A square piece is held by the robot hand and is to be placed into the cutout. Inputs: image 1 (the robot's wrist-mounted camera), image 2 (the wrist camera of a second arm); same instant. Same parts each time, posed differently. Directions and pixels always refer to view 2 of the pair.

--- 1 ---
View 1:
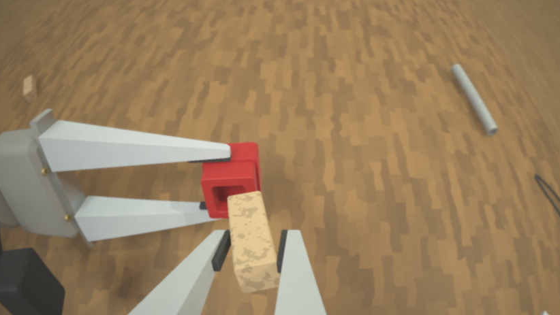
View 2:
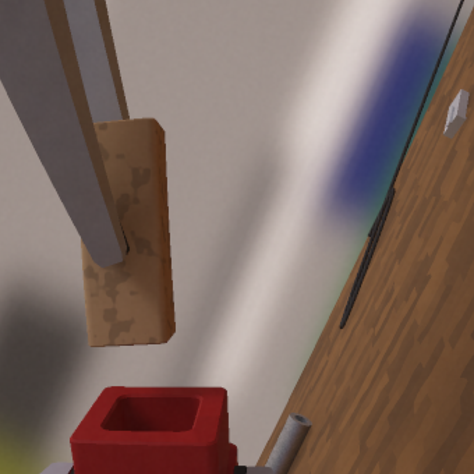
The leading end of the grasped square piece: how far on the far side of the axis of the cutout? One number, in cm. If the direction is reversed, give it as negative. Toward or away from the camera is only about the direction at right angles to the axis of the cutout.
0.96
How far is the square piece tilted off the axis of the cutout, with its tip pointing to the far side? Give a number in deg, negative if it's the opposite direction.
-8

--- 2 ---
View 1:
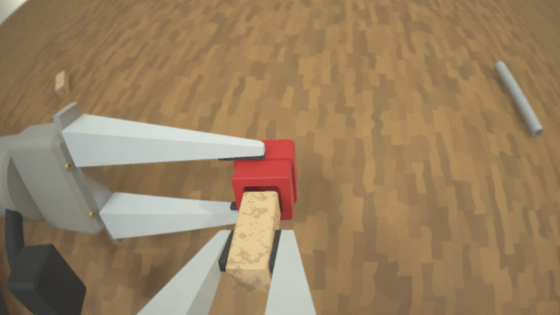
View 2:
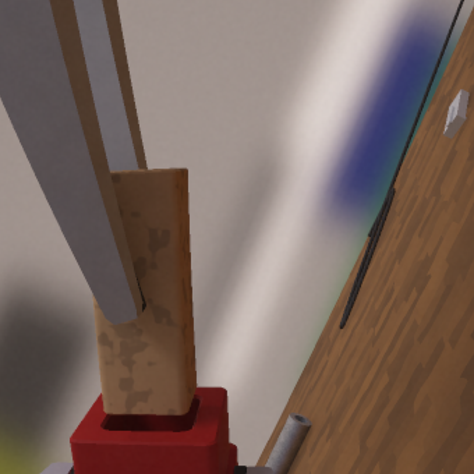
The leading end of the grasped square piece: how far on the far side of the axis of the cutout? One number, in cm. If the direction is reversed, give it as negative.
0.00
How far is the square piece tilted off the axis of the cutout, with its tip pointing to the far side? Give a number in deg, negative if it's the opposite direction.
0

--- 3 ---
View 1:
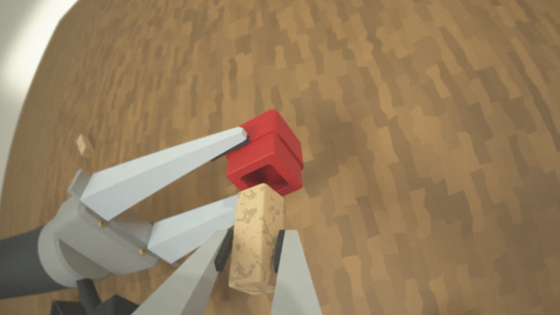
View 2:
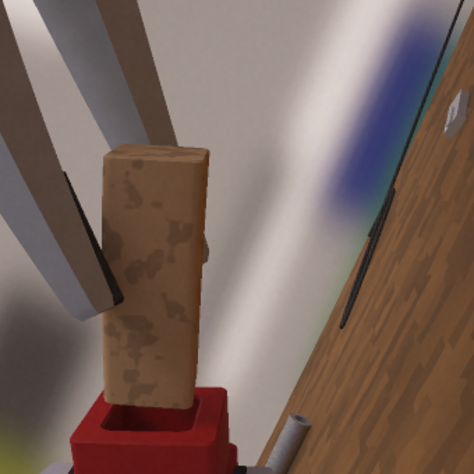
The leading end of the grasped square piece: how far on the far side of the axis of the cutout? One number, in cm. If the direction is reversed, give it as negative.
-0.25
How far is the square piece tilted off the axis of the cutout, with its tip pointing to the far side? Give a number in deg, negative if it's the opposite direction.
9

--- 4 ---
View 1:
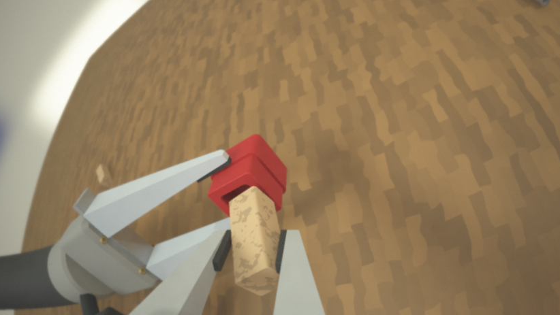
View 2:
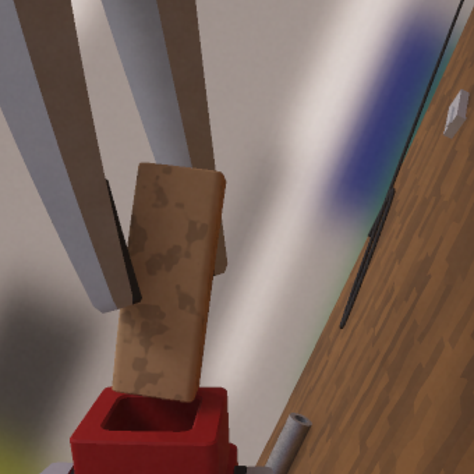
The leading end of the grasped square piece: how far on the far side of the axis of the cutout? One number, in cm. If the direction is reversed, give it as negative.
0.45
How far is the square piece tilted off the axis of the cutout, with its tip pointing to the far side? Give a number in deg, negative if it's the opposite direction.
-7
